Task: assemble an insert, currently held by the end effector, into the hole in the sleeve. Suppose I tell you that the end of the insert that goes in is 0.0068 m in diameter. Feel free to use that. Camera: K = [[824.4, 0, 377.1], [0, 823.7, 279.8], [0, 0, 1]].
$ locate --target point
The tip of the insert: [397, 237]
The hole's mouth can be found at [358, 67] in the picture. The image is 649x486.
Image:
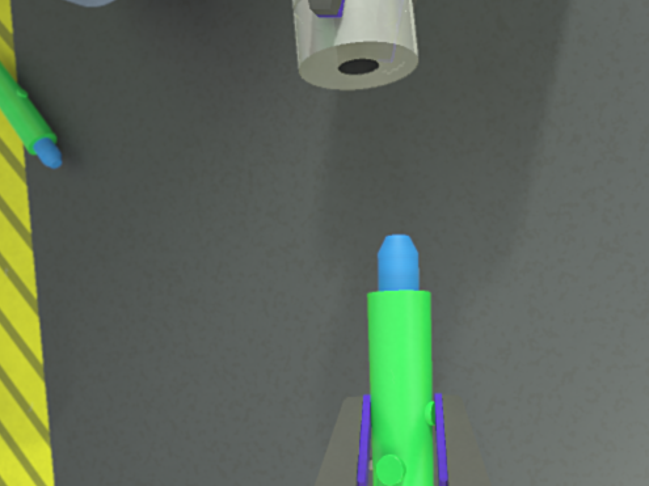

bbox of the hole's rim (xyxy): [338, 58, 378, 75]
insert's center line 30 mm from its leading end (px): [401, 417]
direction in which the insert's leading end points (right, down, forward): [-0.02, -0.99, 0.11]
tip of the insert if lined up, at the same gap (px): [375, 243]
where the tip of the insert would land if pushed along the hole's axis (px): [379, 55]
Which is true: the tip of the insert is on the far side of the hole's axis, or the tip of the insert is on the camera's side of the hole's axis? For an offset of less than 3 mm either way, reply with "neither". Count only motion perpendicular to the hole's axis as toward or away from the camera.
camera's side
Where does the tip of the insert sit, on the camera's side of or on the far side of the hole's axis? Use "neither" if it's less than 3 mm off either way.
camera's side
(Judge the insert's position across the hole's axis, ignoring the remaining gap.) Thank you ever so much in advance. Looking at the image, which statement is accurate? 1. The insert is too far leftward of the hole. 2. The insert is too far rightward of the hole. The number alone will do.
2
